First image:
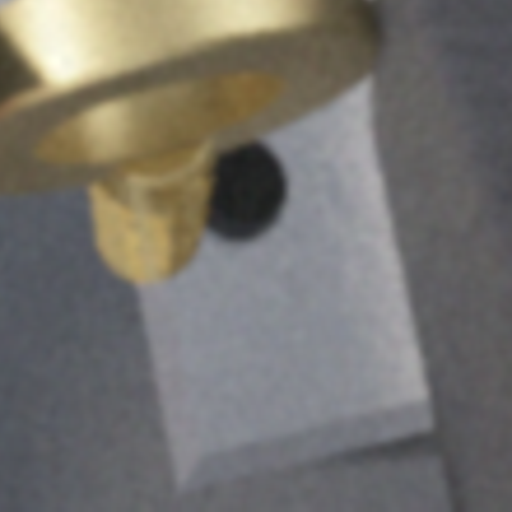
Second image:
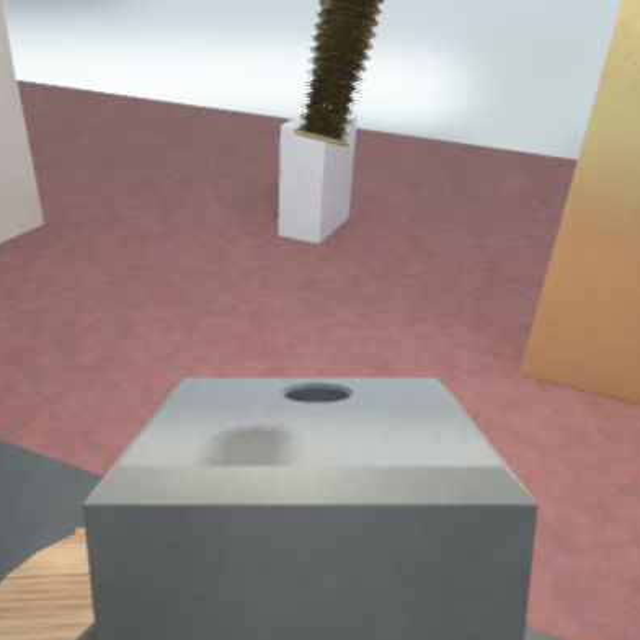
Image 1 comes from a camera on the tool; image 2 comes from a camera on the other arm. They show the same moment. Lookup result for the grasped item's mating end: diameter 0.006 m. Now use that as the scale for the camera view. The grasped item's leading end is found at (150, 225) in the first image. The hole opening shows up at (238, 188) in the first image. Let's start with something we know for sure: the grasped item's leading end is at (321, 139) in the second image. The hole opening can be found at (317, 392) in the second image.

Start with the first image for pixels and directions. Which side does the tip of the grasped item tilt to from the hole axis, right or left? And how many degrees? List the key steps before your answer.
Tip at (150, 225)
30 mm back along its center line: (151, 82)
If it were straight, that would be at (87, 285)
The difference has a component of 59.1 px right
At about 24.95 px/mm, that's 59.1 / 24.95 = 2.4 mm
Its rear end leans asin(2.4 / 30) = 5° that way, so its tip points left
Answer: 5 degrees left

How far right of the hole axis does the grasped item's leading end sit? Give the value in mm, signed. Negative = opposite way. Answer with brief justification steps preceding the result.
Tip at (150, 225), hole at (238, 188)
Gap along the axis ≈ 24.6 mm
Pushed straight in, it lands at (179, 197)
Its miss has a component of 58.9 px left
Scale that way ≈ 14.97 px/mm
Offset = 58.9 / 14.97 = 3.9 mm
Answer: -3.9

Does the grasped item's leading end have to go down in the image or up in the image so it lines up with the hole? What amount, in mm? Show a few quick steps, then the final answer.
Tip at (150, 225), hole at (238, 188)
Gap along the axis ≈ 24.6 mm
Pushed straight in, it lands at (179, 197)
Its miss has a component of 8.5 px down in the image
Scale that way ≈ 16.31 px/mm
Offset = 8.5 / 16.31 = 0.5 mm
Answer: 0.5 mm up

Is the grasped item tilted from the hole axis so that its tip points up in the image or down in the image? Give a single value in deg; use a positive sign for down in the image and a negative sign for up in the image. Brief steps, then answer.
Tip at (150, 225)
30 mm back along its center line: (151, 82)
If it were straight, that would be at (87, 285)
The difference has a component of 201.7 px up in the image
At about 27.21 px/mm, that's 201.7 / 27.21 = 7.4 mm
Its rear end leans asin(7.4 / 30) = 14° that way, so its tip points down in the image
Answer: 14
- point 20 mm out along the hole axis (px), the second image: (317, 187)
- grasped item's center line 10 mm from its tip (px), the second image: (346, 26)
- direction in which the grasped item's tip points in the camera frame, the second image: [-0.22, 0.89, 0.39]
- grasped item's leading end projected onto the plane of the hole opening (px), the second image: (320, 382)

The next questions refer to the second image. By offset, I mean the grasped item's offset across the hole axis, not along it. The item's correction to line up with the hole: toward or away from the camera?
Toward
